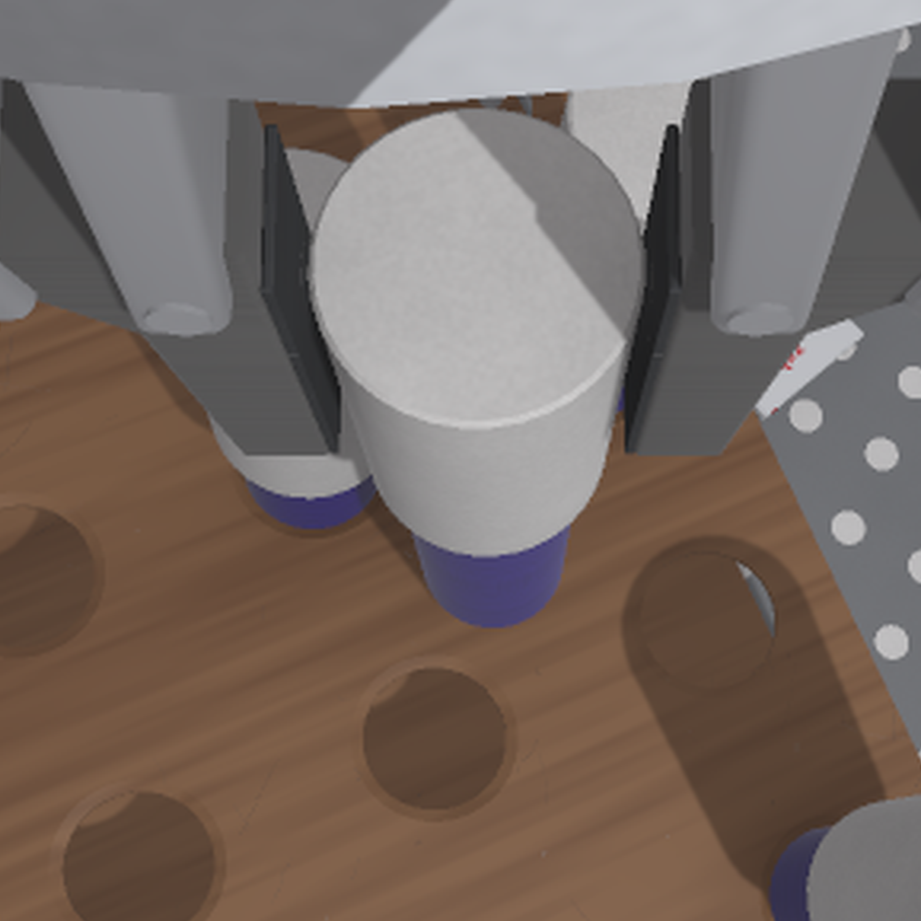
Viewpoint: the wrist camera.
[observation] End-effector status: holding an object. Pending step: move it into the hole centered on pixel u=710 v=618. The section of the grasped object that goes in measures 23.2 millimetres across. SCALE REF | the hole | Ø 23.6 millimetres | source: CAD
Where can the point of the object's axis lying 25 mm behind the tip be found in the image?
(491, 524)

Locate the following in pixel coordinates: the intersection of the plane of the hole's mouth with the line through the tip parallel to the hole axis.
(491, 564)

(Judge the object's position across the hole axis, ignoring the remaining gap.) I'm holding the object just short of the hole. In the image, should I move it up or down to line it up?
down

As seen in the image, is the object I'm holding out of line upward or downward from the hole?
upward

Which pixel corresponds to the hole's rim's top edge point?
(709, 550)

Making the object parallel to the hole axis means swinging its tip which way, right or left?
Left

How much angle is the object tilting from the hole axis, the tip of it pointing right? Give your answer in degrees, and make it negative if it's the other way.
6

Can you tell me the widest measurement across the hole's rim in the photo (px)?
139

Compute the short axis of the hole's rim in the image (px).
132

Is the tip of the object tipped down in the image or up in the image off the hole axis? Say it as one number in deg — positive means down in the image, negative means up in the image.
-1

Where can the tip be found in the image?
(493, 561)
